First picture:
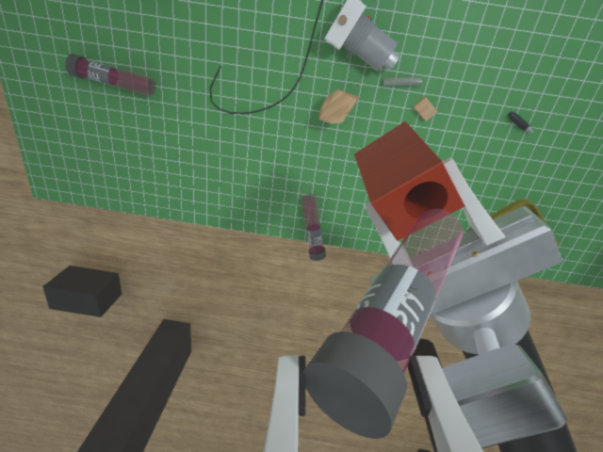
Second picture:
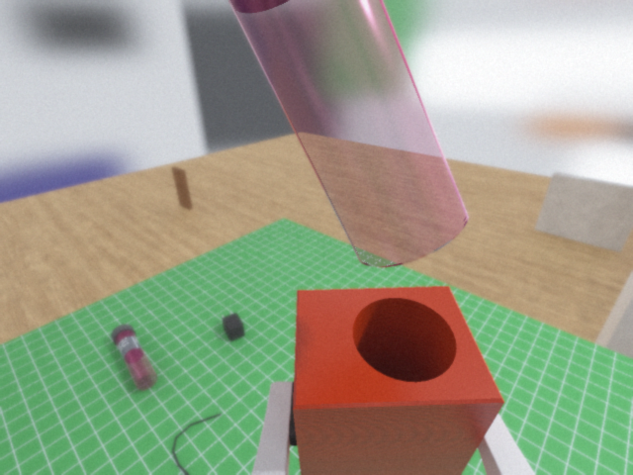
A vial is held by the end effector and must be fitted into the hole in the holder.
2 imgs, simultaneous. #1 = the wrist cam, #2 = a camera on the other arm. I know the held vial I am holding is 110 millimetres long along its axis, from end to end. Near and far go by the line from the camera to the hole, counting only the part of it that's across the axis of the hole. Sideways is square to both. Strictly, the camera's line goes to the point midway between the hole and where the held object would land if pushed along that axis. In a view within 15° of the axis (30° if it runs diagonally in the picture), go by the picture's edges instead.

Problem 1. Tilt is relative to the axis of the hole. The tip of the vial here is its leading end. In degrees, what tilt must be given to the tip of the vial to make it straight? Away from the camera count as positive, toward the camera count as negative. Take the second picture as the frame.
+10°

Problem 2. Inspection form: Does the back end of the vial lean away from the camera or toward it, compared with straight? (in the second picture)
The back end leans 10° away from the camera.

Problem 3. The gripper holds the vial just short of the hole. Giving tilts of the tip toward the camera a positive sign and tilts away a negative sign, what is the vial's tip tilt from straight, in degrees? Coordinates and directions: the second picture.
+10°

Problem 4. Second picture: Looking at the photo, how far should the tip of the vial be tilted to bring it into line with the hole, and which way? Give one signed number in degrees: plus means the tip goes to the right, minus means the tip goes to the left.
-31°

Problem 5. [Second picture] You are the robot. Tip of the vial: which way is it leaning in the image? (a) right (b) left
a

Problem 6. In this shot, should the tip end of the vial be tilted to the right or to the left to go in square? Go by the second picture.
It should be tilted to the left.

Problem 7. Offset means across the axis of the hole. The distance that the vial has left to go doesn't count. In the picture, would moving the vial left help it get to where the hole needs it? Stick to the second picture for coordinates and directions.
No

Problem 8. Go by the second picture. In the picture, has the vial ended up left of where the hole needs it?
Yes

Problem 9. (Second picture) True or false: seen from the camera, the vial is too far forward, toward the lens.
False

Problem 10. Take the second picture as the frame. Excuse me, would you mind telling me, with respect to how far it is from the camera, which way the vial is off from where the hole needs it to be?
Too far from the camera
